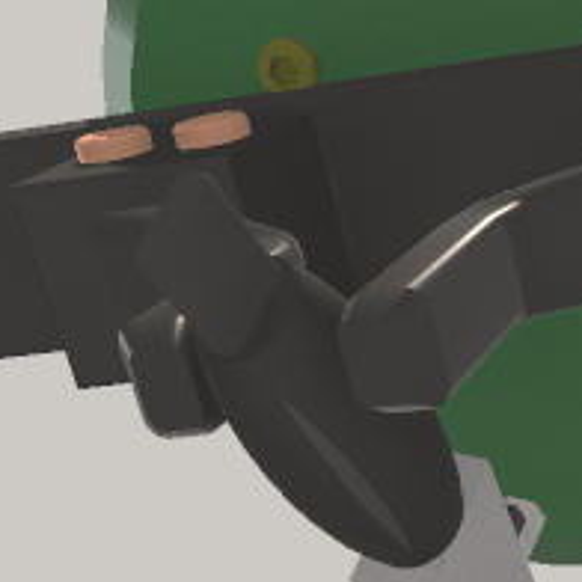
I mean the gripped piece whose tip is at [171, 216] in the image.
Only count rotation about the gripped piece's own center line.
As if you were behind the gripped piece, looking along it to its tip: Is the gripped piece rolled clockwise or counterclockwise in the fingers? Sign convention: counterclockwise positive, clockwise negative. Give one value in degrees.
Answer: +19.4
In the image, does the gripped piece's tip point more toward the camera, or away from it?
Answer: Toward
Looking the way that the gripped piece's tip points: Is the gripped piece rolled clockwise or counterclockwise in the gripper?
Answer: Counterclockwise
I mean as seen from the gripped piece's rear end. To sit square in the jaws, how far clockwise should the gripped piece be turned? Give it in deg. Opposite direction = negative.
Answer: +19.4
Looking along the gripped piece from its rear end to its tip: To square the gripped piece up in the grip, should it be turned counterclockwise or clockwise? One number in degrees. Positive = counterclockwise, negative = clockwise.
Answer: -19.4
